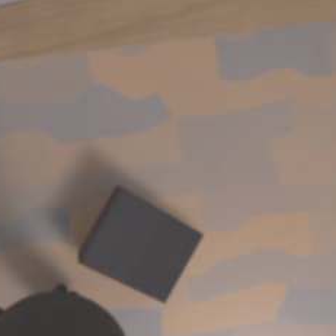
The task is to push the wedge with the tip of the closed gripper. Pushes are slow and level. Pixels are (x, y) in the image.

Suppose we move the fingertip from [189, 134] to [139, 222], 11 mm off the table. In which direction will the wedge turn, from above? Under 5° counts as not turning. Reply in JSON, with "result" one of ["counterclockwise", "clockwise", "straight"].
{"result": "straight"}
